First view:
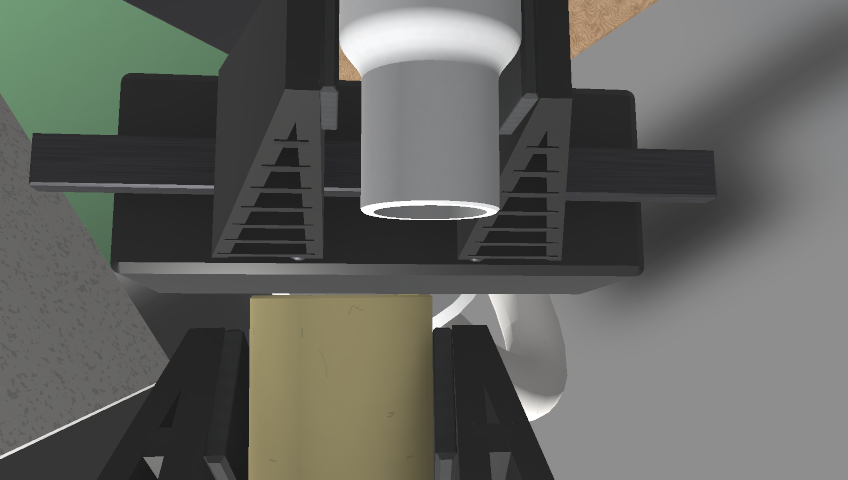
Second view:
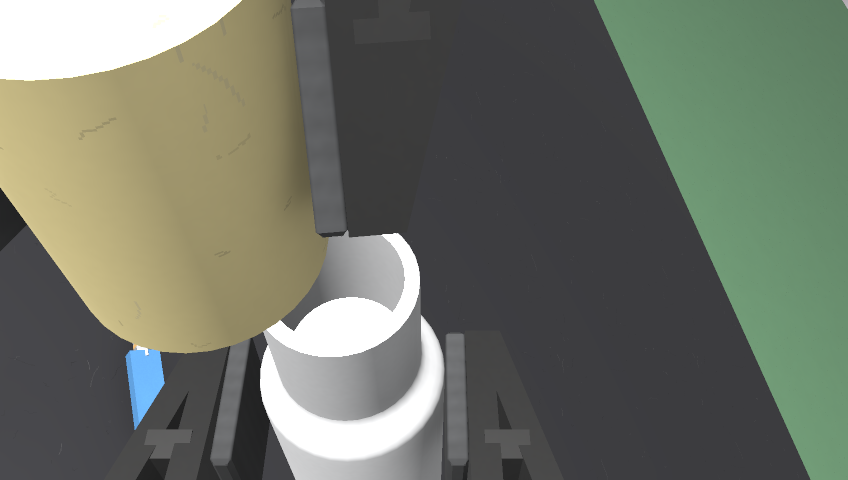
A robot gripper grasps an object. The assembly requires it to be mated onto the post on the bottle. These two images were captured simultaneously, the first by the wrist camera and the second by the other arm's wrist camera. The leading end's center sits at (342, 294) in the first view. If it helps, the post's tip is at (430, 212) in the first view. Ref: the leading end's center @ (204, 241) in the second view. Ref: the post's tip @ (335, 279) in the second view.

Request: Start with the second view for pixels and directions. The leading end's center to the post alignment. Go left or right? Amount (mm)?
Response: Right, 9.8 mm
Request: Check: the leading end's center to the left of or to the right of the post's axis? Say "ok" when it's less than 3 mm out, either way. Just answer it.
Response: Left
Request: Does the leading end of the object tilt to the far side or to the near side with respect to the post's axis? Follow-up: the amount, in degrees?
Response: Far side, 1°
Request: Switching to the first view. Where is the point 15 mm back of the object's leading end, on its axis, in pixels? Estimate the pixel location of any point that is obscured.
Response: (342, 430)
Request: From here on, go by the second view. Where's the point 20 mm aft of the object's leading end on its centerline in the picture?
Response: (130, 61)
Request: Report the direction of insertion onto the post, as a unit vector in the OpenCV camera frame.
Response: [0.00, 0.57, 0.82]
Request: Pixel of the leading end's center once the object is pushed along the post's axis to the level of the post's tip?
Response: (228, 297)
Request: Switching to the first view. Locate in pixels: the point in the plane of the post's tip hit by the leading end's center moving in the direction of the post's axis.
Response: (343, 213)
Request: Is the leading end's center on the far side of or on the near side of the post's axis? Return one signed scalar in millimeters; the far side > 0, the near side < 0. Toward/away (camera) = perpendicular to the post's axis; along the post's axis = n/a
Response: 1.3
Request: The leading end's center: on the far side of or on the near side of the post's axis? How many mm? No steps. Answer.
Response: Far side, 1.3 mm
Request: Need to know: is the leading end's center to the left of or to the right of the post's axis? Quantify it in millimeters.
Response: Left, 9.8 mm
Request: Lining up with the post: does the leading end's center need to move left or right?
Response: Right
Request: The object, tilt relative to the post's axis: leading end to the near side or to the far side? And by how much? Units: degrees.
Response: Near side, 1°
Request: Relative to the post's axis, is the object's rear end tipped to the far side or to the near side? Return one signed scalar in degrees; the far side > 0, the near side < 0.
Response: 1
